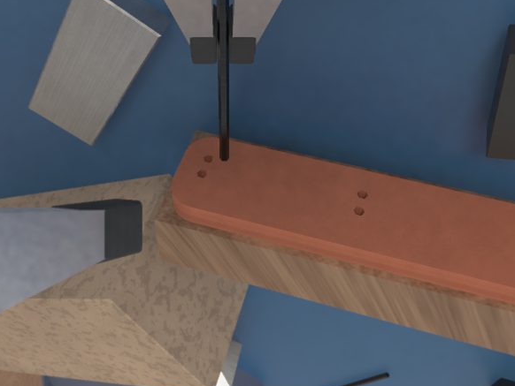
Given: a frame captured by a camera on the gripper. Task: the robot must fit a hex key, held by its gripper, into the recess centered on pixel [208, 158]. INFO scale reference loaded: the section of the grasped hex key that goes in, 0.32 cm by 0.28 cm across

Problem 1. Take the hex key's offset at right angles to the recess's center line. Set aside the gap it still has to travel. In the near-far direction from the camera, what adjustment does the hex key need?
Move it farther from the camera.
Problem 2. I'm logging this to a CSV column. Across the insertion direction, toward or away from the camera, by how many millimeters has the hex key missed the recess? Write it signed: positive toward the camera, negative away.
5.0
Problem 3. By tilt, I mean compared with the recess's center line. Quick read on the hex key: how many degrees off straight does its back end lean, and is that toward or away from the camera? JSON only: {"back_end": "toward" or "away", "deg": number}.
{"back_end": "toward", "deg": 2}
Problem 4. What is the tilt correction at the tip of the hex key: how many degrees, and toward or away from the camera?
2° toward the camera
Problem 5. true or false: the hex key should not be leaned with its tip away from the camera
true
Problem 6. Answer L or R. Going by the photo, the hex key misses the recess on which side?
R
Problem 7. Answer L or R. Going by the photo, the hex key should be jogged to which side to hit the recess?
L
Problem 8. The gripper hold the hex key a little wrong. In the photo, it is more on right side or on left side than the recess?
Right side
